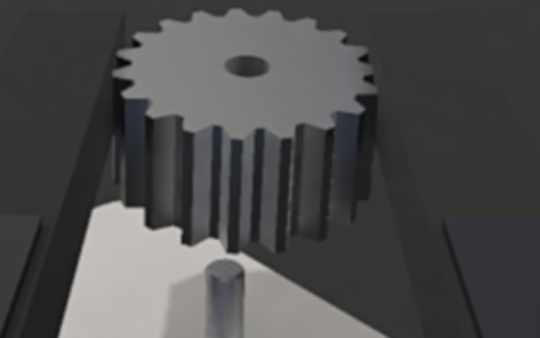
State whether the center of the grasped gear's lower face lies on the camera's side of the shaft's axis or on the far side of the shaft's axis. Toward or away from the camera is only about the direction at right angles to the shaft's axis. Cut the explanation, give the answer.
far side
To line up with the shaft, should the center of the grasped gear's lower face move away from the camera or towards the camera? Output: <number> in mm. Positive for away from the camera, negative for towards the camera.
-2.7
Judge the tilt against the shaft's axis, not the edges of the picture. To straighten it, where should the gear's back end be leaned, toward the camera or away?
It should be leaned away from the camera.
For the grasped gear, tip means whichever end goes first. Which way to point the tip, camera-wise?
Toward the camera.
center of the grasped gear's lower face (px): [242, 170]
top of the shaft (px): [224, 268]
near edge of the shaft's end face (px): [224, 277]
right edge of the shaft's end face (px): [241, 268]
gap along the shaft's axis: 12.3 mm
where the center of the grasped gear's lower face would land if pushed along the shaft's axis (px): [242, 256]
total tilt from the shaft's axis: 8°
